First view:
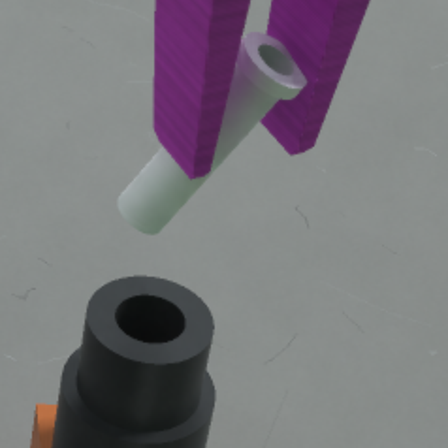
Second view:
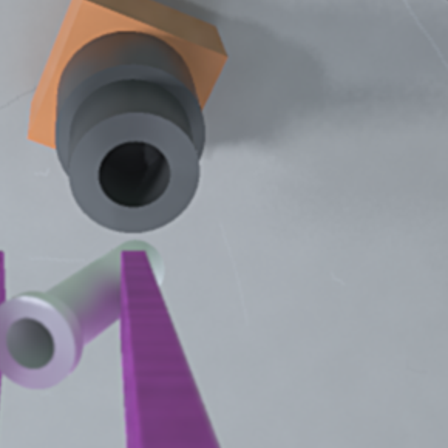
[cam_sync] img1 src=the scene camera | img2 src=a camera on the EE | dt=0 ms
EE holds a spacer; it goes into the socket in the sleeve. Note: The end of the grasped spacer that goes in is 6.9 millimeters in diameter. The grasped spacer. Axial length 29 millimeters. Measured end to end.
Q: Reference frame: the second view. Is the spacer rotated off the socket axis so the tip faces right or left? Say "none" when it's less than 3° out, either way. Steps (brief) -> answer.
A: Tip at (137, 267)
20 mm back along its center line: (69, 316)
If it were straight, that would be at (146, 362)
The difference has a component of 72.0 px left
At about 9.71 px/mm, that's 72.0 / 9.71 = 7.4 mm
Its tail end leans asin(7.4 / 20) = 22° that way, so its tip points right
So: right
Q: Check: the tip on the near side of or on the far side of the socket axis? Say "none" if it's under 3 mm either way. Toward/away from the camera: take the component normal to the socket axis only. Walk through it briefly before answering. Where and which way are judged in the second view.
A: The second view: tip at (137, 267), socket at (134, 174)
The first view: tip at (139, 214), socket at (150, 318)
Let g be the gap along the axis, d the offset away from the second view's camera, and s the offset to the right in the second view
s ≈ -0.9 mm
In the second view it looks 11.0 mm out along the axis: 0.41 g + 0.91 d + 0.01 s = 11.0
In the first view it looks 13.0 mm out along the axis: 0.74 g + 0.5 d - 0.45 s = 13.0
Solving: g = 12.7 mm, d = 6.4 mm
So: far side
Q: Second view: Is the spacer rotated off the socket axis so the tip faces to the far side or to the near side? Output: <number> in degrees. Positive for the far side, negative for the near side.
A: 16
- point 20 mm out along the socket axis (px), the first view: (170, 201)
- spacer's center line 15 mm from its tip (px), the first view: (207, 137)
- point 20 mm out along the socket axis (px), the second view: (142, 249)
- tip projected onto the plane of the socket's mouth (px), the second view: (132, 220)
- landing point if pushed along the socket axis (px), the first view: (127, 287)
